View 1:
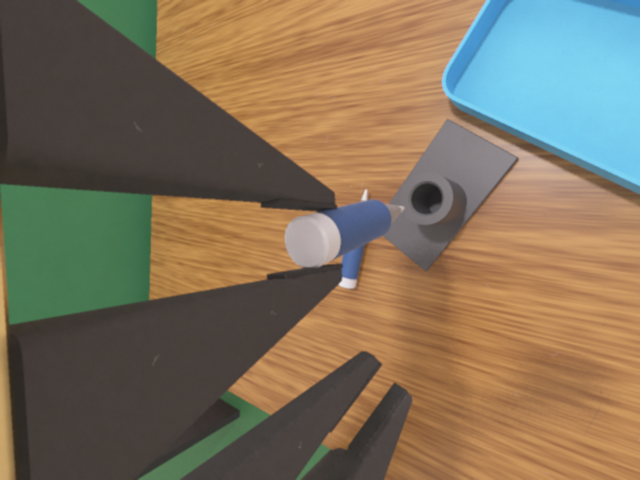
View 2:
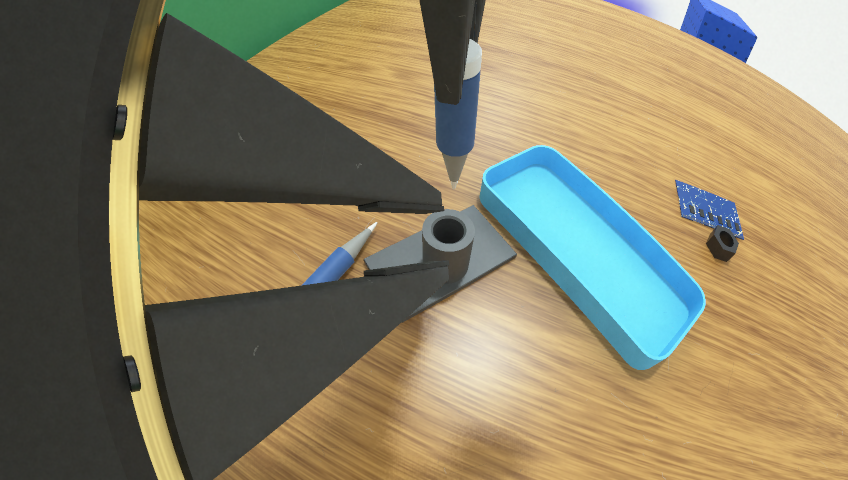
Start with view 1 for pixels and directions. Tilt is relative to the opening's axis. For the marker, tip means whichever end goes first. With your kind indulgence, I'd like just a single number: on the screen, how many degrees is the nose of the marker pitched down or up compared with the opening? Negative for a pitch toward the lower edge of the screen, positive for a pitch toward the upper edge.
+9.5°
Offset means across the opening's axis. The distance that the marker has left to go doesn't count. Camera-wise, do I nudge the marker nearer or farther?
farther
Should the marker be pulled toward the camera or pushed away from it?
pushed
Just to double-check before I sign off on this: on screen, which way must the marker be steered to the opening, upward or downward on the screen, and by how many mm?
Upward, 8 mm
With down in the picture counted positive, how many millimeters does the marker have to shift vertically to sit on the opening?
-8 mm
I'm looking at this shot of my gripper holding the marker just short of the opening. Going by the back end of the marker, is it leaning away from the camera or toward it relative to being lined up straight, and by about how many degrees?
Toward the camera, 3.2°
